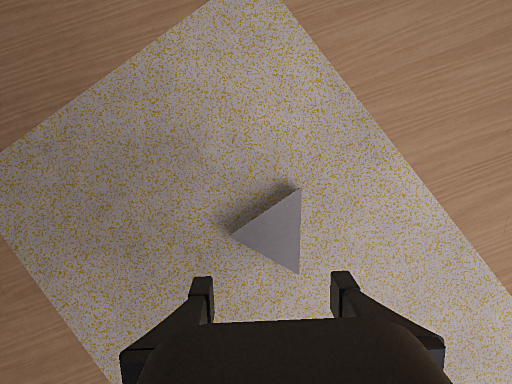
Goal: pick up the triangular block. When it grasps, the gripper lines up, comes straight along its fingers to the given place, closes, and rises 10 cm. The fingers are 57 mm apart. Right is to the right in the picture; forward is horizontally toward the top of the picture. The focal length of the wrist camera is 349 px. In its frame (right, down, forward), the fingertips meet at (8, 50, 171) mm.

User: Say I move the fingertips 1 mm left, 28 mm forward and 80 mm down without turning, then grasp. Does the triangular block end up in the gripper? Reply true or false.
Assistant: true

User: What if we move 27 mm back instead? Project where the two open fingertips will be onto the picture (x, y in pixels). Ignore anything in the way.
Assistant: (213, 351) and (330, 346)

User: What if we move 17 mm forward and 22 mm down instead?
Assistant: (217, 254) and (320, 250)
